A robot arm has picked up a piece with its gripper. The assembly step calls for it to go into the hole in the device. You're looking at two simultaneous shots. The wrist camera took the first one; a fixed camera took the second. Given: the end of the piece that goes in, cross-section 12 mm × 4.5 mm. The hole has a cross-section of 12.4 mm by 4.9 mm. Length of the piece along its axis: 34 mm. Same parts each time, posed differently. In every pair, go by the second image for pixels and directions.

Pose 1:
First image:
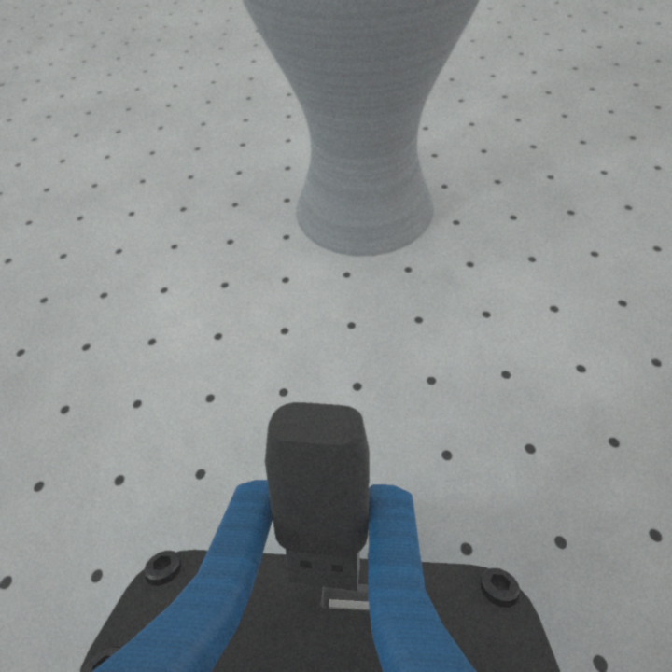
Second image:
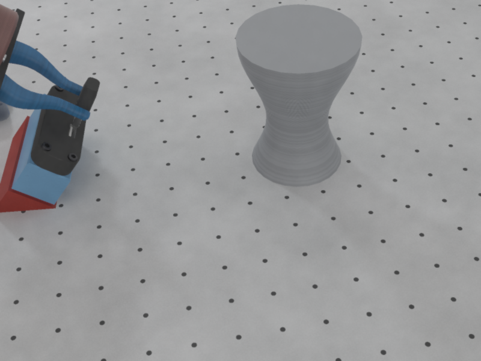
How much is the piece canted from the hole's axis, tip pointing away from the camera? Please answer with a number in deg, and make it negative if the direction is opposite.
2

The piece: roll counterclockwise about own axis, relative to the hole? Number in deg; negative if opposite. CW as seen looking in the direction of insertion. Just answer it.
-4

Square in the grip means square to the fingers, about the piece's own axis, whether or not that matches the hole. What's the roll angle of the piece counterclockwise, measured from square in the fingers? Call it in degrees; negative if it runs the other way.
-4

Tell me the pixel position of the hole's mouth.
x=72, y=131

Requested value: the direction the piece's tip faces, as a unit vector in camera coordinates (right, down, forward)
[-0.45, 0.67, 0.59]

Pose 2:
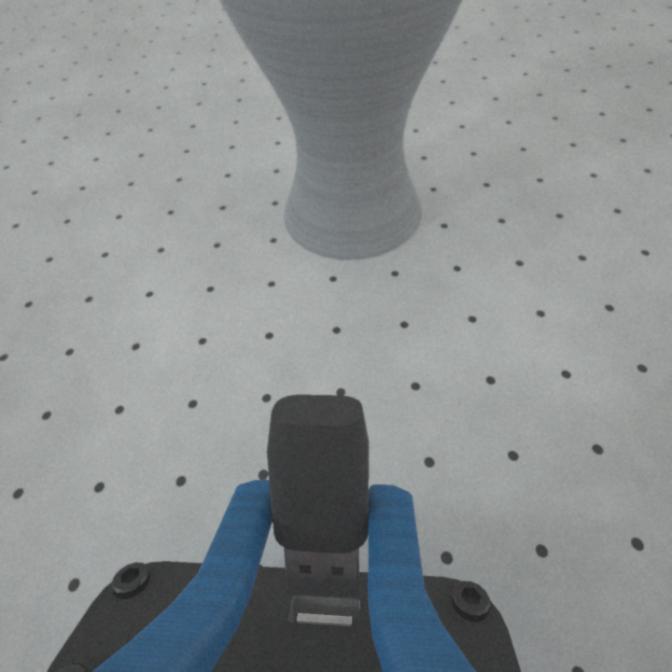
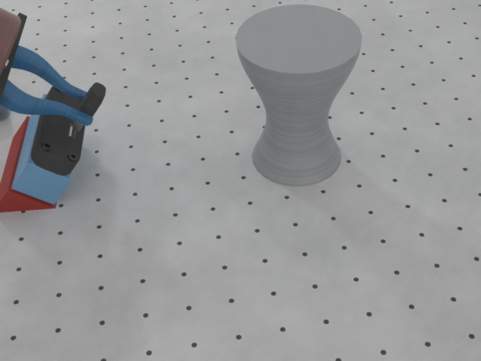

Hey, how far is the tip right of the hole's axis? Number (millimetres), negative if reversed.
0.0

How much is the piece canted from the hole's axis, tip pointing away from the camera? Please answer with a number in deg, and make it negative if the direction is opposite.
0

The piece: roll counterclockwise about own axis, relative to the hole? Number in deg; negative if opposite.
0

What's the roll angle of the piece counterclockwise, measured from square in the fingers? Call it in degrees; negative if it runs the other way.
0

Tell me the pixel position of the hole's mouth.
x=72, y=131

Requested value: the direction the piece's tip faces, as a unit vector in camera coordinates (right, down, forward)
[-0.56, 0.63, 0.54]

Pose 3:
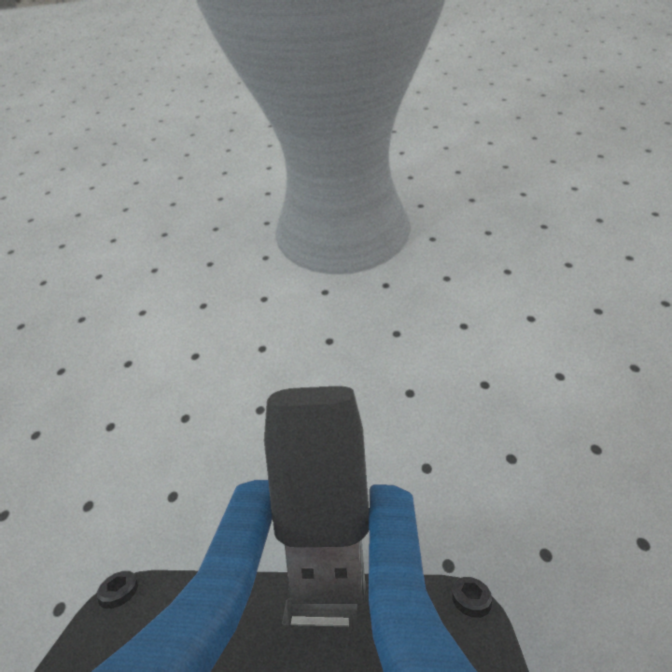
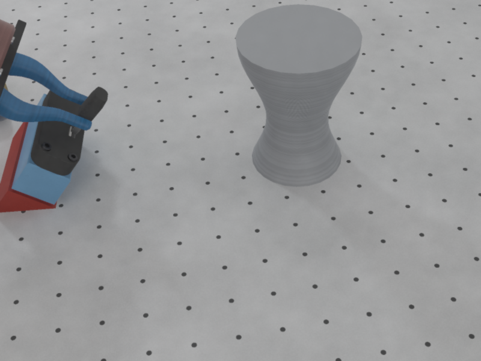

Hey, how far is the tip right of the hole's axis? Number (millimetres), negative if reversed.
-0.1

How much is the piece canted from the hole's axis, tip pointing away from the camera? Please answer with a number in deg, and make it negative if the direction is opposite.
-4

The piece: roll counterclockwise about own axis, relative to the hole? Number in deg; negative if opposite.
-1

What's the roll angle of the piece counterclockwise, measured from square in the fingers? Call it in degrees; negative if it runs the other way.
0

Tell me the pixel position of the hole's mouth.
x=72, y=131

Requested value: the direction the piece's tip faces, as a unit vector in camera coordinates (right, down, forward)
[-0.64, 0.61, 0.47]

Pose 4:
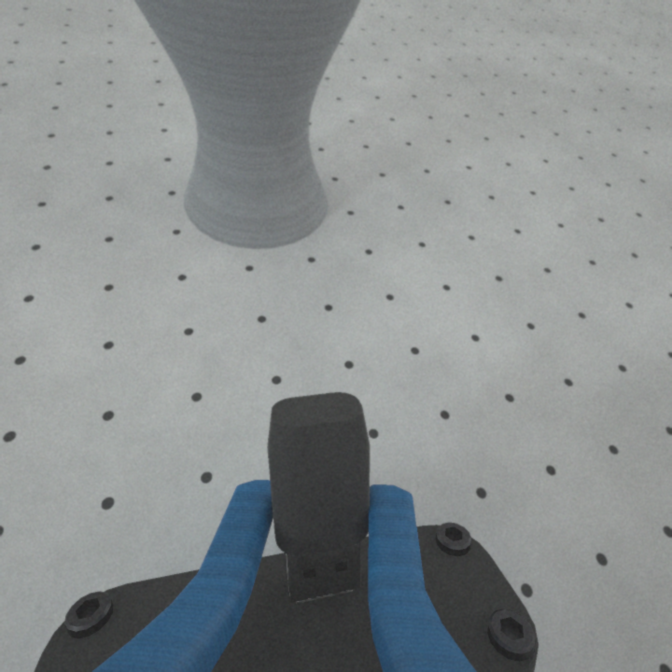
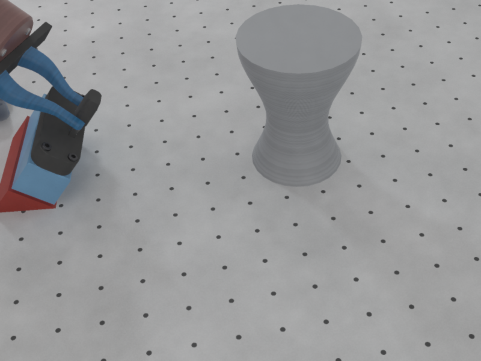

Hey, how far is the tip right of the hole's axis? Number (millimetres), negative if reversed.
-0.1

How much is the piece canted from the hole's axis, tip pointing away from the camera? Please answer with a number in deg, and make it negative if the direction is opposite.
0

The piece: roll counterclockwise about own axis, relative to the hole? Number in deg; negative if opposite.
0

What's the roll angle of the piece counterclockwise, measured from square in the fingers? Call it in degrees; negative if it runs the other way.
17

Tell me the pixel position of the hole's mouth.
x=72, y=131

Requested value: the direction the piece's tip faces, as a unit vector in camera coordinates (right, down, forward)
[-0.56, 0.62, 0.54]

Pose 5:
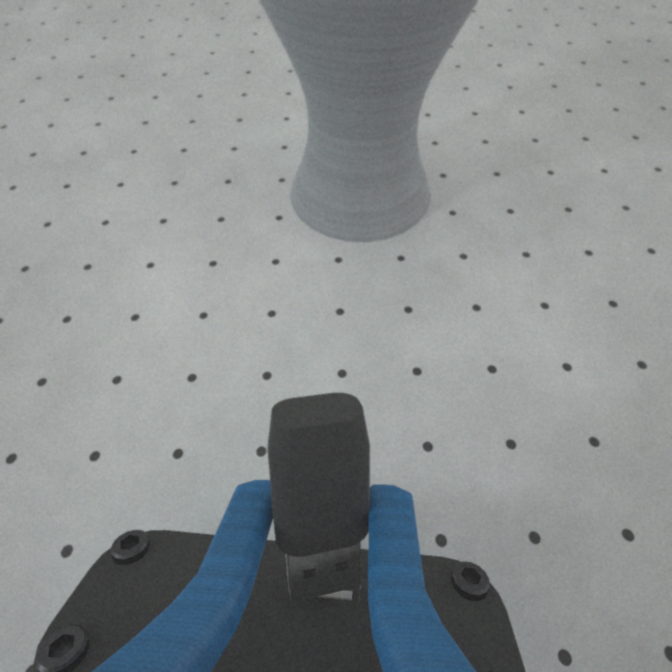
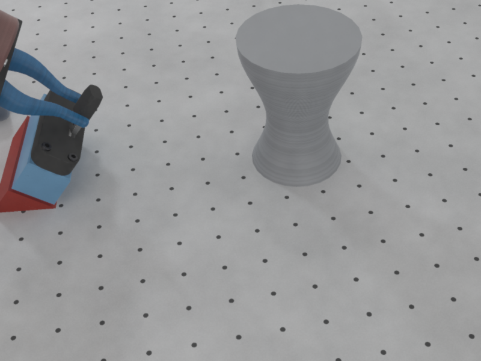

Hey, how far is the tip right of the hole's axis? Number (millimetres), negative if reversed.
-1.6

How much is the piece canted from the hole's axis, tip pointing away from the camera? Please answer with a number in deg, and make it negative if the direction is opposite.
-4

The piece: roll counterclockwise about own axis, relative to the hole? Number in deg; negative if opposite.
18

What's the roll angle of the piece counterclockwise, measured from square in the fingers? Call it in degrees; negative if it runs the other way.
18

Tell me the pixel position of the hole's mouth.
x=72, y=131

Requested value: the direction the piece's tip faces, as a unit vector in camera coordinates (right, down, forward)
[-0.58, 0.65, 0.49]
